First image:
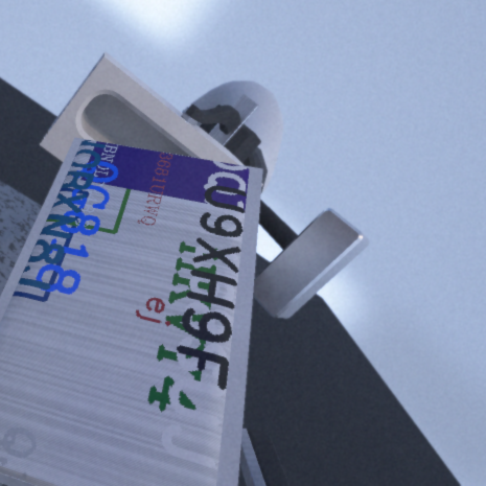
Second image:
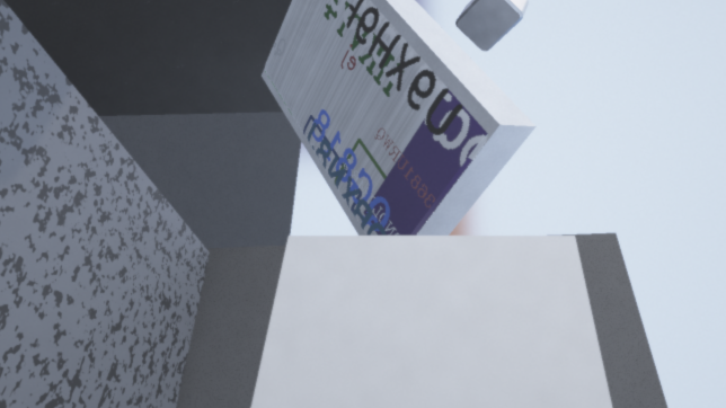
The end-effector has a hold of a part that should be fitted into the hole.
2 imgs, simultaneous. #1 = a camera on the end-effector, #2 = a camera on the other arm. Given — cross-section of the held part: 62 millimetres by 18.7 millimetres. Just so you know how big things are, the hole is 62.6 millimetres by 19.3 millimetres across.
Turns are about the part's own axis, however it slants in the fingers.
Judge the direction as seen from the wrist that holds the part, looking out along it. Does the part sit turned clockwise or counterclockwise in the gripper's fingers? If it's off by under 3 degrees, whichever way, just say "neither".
counterclockwise
